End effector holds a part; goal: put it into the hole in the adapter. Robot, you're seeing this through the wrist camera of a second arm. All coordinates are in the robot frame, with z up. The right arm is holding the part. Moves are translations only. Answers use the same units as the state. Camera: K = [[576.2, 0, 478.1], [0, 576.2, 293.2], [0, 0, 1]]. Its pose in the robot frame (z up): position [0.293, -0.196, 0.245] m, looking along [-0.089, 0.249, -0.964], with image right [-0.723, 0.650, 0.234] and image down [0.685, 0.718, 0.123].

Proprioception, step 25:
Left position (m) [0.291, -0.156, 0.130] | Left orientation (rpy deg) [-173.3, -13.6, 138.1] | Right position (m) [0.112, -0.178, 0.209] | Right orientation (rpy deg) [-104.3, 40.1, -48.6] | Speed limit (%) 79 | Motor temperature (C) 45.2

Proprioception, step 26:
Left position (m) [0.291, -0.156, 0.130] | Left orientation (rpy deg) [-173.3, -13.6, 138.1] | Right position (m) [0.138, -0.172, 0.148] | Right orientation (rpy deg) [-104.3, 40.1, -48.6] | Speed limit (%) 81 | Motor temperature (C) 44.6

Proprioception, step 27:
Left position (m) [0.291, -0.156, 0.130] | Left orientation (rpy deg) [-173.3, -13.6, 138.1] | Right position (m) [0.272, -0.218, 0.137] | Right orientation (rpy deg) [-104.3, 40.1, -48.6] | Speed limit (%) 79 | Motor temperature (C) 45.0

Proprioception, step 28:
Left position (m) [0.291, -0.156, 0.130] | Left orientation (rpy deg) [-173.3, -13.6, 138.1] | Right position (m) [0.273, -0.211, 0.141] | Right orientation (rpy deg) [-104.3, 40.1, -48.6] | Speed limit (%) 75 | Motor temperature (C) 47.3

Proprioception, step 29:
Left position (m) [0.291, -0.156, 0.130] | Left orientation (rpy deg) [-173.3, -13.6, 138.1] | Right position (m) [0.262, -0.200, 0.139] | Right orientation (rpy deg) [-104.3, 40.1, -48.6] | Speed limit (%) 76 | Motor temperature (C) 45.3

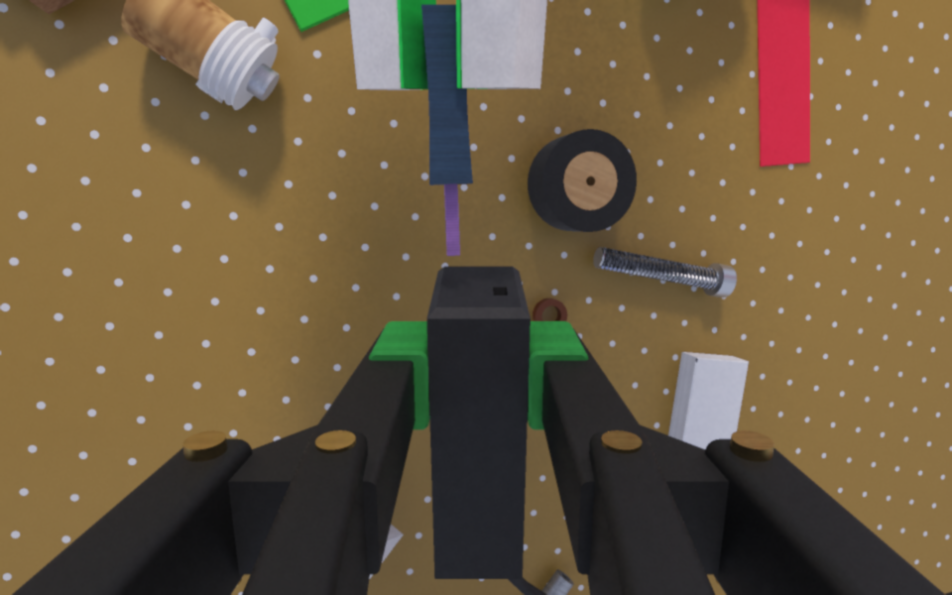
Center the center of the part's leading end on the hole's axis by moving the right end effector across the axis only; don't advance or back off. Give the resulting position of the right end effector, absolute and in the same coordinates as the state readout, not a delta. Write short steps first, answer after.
Now at [0.262, -0.200, 0.139]
Move by [-0.006, 0.006, 0.003]
x: 0.262 - 0.006 = 0.256
y: -0.200 + 0.006 = -0.194
z: 0.139 + 0.003 = 0.142
Final answer: [0.256, -0.194, 0.142]
